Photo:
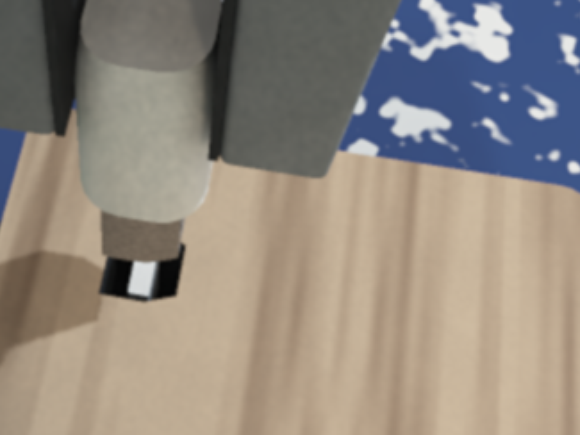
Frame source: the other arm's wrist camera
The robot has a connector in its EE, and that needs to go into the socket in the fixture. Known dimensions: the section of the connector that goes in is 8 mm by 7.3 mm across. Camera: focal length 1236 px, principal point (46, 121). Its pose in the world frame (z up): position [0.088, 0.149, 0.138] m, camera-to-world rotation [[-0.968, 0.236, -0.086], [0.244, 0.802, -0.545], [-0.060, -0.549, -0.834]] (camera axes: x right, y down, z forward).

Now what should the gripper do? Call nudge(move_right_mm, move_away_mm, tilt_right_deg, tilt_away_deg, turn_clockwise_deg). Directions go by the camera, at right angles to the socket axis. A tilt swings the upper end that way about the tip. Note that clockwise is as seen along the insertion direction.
nudge(-0.2, 0.3, 0, 0, 0)
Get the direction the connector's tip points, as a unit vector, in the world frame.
[0.00, 0.00, -1.00]
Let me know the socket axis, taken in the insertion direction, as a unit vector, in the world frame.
[0.00, 0.00, -1.00]
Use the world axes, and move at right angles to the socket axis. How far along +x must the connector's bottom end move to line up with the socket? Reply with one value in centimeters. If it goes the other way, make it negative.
0.0
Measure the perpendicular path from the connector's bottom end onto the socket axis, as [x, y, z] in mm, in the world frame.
[0.1, -0.3, 0.0]
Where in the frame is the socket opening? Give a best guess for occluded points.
(143, 263)
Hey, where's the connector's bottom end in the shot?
(146, 227)
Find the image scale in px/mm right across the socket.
9.5
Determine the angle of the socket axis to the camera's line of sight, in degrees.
27
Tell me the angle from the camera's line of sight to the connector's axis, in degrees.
28
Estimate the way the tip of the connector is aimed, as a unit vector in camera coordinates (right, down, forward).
[0.06, 0.55, 0.83]
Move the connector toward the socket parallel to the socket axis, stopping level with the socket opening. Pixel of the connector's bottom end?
(145, 266)
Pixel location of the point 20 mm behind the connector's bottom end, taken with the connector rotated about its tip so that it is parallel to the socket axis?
(147, 117)
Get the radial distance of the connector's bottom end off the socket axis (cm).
0.0
